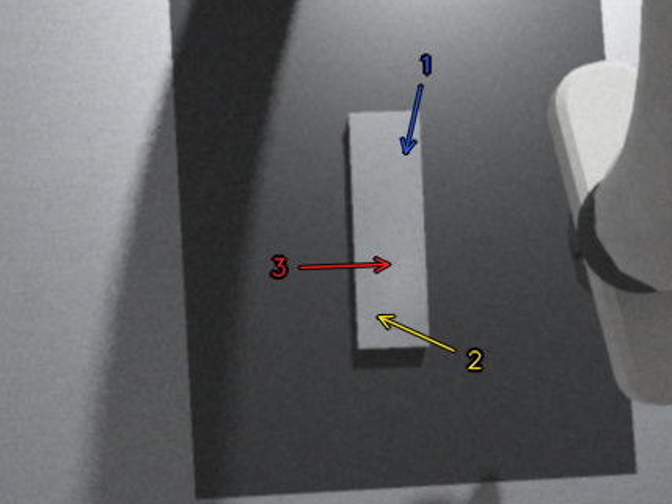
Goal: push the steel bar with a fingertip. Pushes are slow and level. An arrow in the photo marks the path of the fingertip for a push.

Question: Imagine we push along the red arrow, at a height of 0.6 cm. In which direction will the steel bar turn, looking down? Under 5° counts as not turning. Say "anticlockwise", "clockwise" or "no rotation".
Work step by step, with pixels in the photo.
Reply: The push goes from (300, 267) to (388, 264).
In the photo, it goes mostly right.
The center of mass is at (387, 230).
The push's line passes below the center of mass.
Pushing right, below the center of mass, turns it counterclockwise.
Answer: anticlockwise
